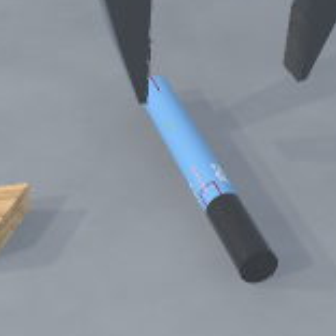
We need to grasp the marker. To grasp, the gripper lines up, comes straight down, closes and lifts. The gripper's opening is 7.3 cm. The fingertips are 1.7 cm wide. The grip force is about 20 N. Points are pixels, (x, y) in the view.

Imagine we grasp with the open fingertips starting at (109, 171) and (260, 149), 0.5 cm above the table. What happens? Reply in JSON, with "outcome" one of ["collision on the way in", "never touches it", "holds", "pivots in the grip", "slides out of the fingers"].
{"outcome": "holds"}
